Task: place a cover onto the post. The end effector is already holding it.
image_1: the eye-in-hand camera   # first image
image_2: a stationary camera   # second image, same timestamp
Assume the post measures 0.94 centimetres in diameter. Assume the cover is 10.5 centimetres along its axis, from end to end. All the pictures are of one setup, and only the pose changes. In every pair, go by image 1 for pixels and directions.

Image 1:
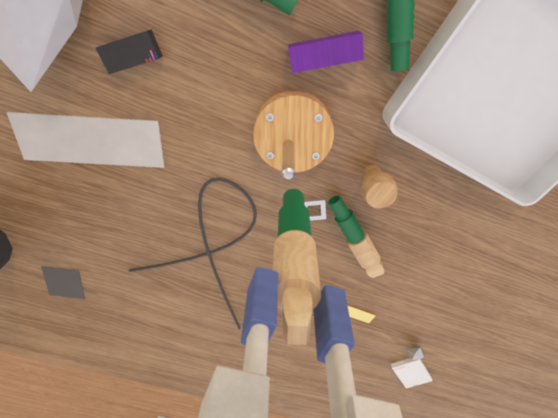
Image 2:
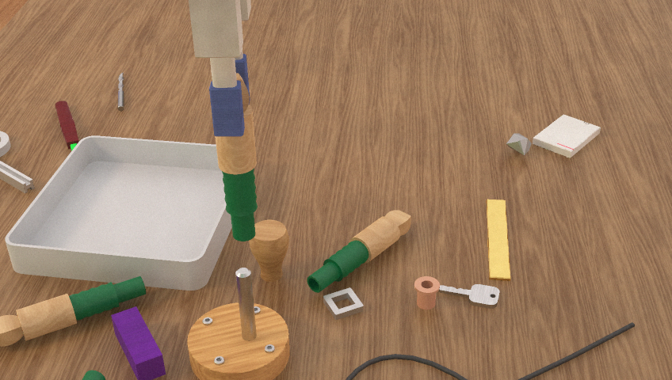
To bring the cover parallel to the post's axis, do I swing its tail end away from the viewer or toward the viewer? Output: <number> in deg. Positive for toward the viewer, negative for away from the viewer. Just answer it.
0.0
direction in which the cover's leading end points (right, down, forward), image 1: [0.02, -0.54, 0.84]

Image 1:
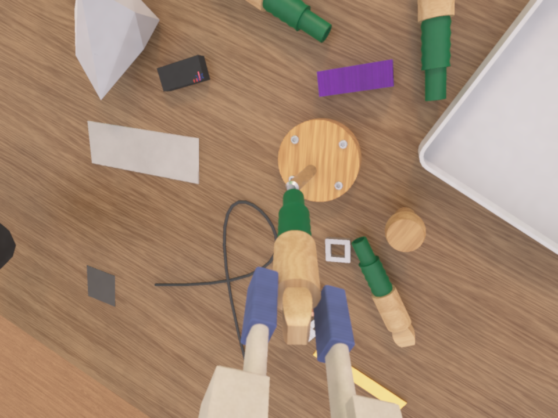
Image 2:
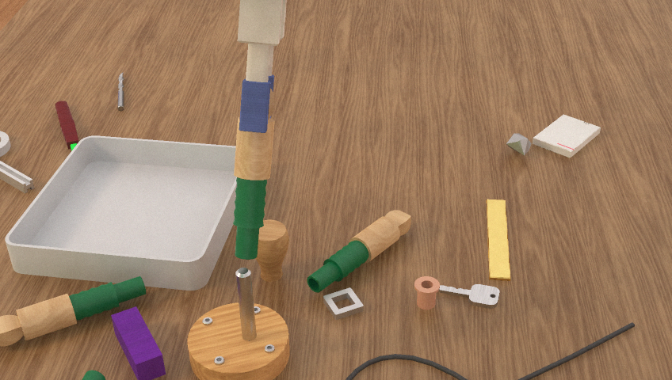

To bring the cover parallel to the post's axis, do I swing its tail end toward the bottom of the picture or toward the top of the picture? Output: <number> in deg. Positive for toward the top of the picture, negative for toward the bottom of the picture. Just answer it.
13.1
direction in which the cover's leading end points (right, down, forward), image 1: [0.02, -0.54, 0.84]

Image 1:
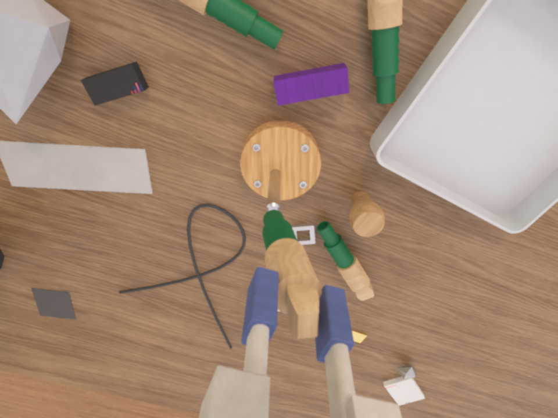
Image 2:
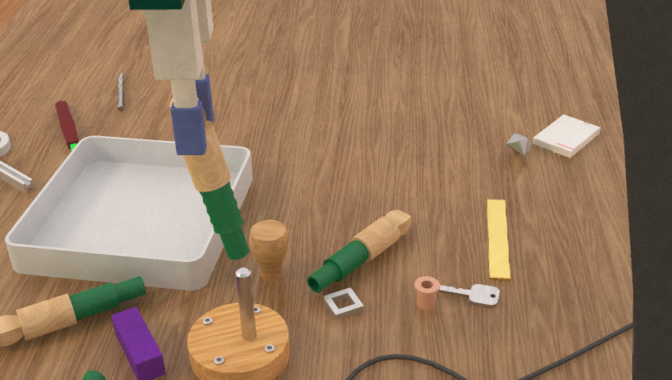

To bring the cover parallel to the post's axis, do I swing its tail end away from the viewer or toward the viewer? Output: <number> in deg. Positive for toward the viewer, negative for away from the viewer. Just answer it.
-11.4
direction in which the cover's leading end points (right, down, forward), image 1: [-0.14, -0.37, 0.92]

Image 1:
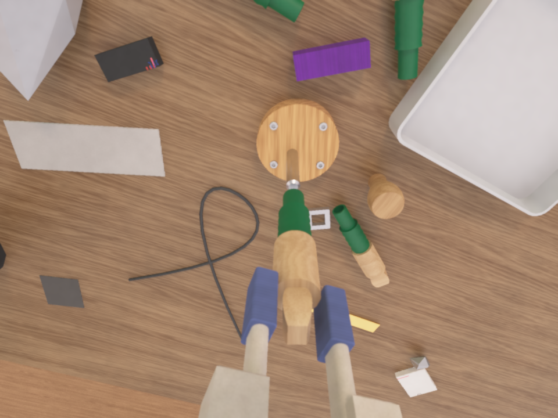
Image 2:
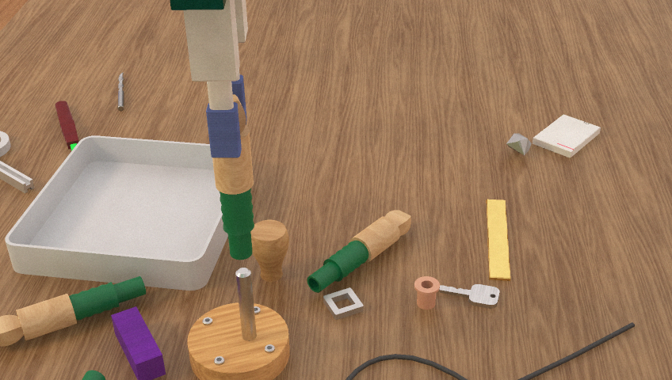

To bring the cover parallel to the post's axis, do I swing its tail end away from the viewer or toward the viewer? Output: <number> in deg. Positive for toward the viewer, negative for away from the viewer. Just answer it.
0.0
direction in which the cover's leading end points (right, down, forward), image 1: [0.02, -0.54, 0.84]

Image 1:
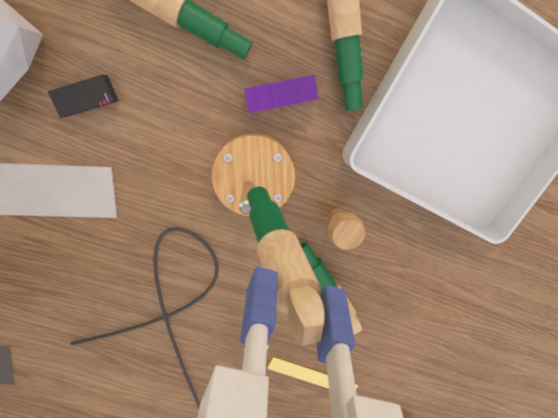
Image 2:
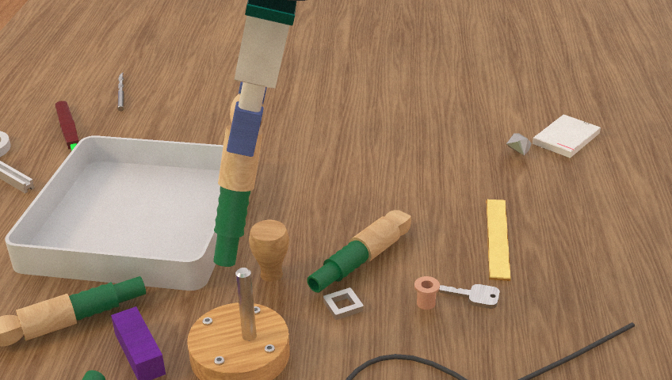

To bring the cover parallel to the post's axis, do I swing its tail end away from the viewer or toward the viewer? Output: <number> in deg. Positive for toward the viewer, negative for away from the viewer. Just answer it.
14.8
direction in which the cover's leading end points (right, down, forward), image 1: [-0.26, -0.56, 0.79]
